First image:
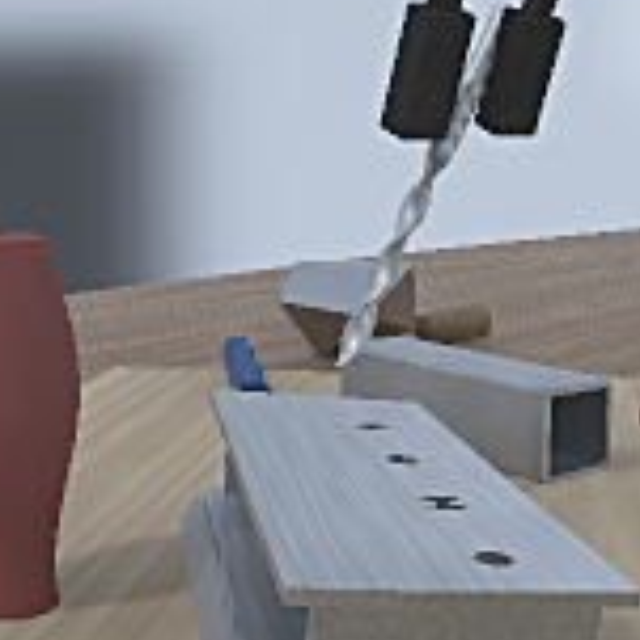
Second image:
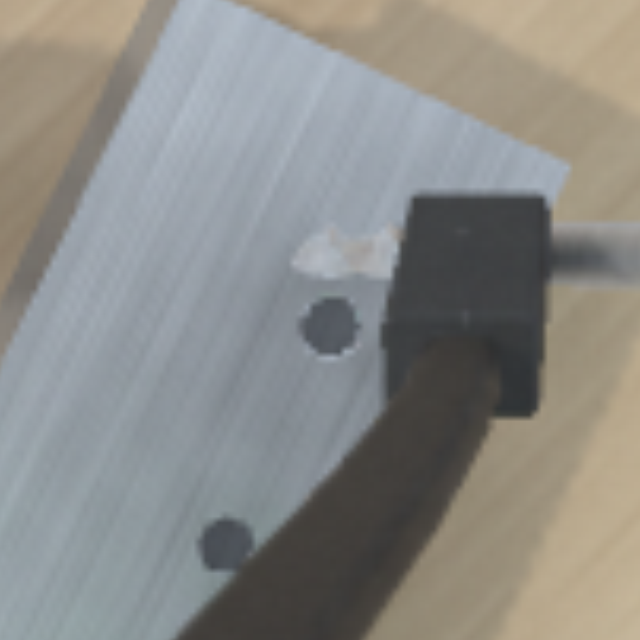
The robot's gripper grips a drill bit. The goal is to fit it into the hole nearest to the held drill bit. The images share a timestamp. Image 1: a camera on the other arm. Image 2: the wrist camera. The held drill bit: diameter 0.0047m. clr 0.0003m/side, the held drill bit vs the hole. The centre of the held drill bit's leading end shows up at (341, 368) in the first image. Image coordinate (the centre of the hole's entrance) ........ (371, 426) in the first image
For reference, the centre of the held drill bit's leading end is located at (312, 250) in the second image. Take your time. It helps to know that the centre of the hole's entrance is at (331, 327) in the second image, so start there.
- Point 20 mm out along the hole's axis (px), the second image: (340, 340)
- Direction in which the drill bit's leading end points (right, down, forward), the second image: [-0.56, 0.01, 0.83]
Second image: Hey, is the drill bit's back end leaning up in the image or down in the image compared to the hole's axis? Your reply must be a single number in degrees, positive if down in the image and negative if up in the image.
-1
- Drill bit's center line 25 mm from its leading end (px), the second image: (448, 252)
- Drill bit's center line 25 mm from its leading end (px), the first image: (401, 235)
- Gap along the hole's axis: 8.3 mm
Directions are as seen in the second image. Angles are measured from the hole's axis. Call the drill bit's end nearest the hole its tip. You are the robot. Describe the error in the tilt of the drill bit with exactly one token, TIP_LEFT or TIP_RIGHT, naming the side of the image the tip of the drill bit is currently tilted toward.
TIP_LEFT
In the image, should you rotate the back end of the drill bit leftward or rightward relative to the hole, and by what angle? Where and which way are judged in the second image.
Leftward, 23°
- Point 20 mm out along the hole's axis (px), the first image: (385, 306)
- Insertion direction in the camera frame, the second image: [-0.18, -0.01, 0.98]
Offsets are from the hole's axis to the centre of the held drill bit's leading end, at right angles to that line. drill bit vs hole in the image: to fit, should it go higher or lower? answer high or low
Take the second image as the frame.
low
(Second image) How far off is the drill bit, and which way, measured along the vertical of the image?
7.2 mm toward the top
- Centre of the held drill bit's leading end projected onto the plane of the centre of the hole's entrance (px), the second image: (309, 247)
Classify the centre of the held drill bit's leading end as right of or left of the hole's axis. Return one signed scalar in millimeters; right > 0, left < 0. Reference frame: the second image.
-1.9
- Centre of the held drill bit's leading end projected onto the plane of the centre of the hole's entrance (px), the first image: (336, 416)
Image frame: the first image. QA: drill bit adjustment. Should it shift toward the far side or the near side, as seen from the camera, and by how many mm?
Near side, 4.5 mm
